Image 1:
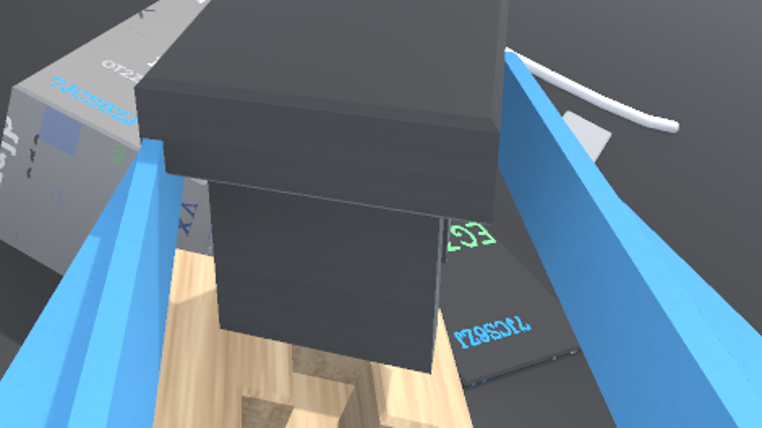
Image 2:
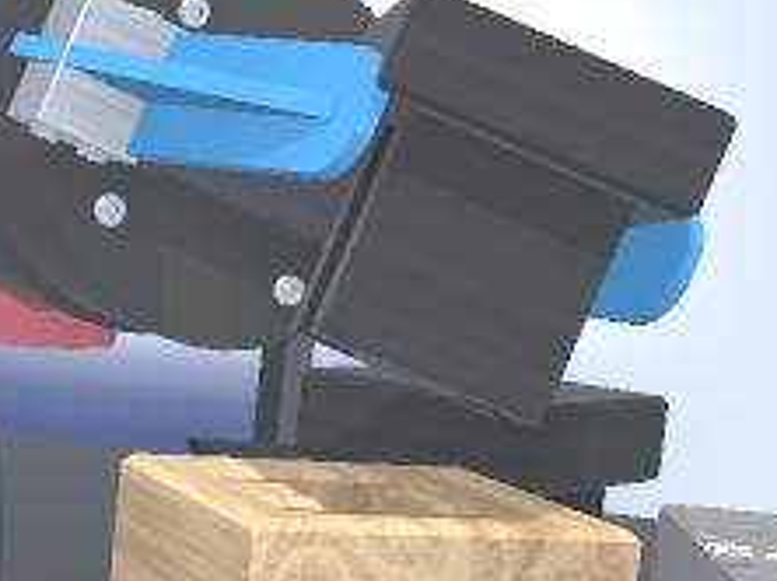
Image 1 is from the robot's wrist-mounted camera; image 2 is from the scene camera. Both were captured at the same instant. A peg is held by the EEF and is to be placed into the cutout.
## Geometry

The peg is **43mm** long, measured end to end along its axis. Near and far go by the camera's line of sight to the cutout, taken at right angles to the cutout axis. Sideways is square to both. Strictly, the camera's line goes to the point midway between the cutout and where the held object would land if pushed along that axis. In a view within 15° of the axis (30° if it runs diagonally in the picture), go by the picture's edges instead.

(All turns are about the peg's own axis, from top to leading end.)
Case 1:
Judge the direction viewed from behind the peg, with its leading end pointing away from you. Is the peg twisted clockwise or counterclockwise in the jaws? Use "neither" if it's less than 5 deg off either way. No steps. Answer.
Clockwise
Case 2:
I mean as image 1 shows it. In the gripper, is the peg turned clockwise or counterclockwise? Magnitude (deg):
17 deg clockwise
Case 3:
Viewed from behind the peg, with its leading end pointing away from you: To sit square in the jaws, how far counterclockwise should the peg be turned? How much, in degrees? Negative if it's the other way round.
17
